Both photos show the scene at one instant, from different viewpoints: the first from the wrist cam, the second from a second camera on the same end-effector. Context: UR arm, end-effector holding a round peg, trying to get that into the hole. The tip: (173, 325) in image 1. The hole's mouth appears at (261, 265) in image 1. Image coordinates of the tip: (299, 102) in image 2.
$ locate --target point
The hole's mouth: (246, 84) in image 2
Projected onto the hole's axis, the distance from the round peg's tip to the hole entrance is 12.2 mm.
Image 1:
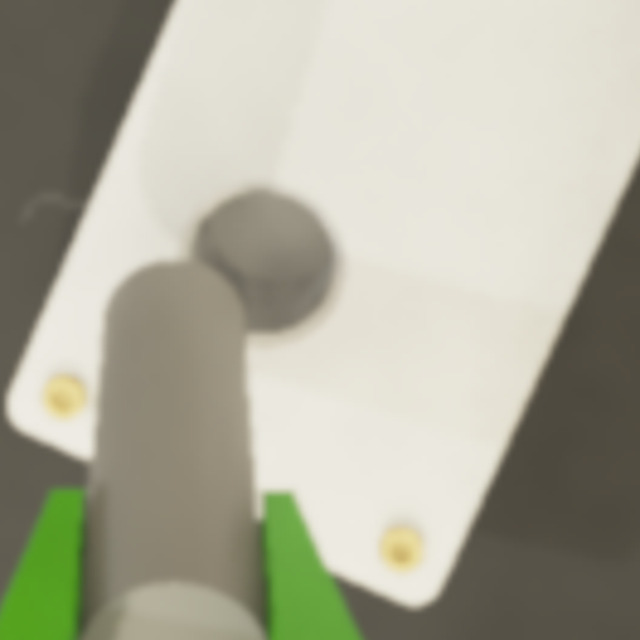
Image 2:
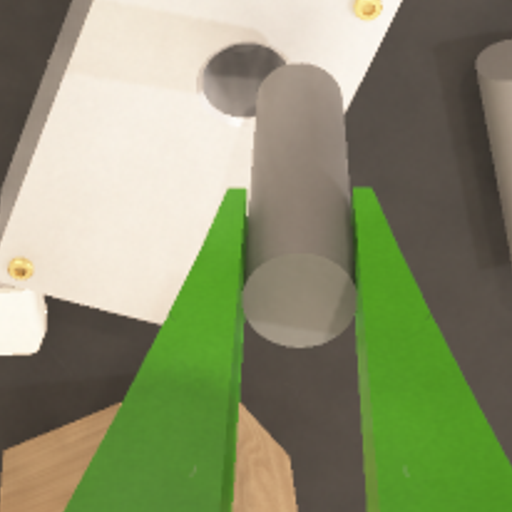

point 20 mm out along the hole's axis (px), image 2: (255, 148)
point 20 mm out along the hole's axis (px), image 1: (247, 313)
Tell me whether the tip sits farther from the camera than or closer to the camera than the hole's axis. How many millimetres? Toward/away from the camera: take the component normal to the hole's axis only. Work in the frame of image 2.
closer, 2.5 mm
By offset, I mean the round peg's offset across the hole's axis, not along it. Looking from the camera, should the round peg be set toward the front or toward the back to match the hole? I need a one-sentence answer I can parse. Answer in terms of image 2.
It should be set toward the back.
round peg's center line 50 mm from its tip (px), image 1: (173, 583)
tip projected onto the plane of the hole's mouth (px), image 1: (185, 295)
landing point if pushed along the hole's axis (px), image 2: (292, 65)
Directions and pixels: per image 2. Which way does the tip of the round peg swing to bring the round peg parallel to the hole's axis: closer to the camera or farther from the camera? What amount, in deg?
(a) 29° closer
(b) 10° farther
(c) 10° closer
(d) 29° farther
c
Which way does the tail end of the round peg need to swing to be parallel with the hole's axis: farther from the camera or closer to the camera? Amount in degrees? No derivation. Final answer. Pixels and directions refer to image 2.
farther, 10°
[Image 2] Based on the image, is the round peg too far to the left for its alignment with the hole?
No
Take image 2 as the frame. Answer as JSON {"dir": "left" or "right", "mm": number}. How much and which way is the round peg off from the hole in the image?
{"dir": "right", "mm": 8.7}
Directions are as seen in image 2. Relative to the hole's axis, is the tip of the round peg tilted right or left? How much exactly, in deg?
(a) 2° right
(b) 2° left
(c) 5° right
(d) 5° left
c
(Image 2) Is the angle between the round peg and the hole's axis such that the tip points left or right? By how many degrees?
right, 5°
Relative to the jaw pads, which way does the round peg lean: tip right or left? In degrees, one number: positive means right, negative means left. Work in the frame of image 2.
0
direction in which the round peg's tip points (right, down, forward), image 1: [0.00, -0.24, 0.97]
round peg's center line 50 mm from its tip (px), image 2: (299, 252)
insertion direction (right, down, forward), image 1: [0.11, -0.09, 0.99]
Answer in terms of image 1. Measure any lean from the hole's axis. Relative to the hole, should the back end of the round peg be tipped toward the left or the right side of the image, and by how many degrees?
Toward the left side, 9 degrees
